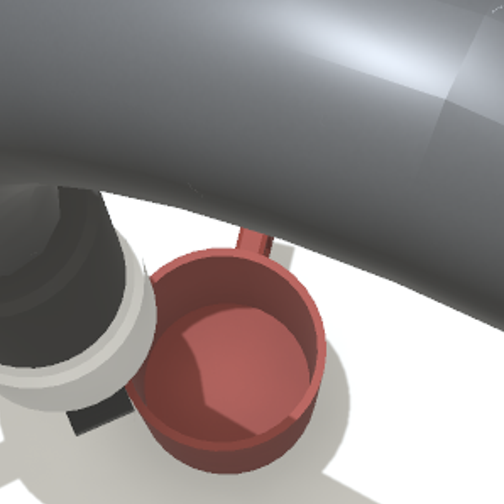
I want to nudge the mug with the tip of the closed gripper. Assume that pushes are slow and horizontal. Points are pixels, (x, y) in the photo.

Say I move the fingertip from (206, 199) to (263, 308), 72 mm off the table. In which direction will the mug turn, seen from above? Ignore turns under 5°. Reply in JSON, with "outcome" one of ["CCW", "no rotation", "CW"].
{"outcome": "CW"}
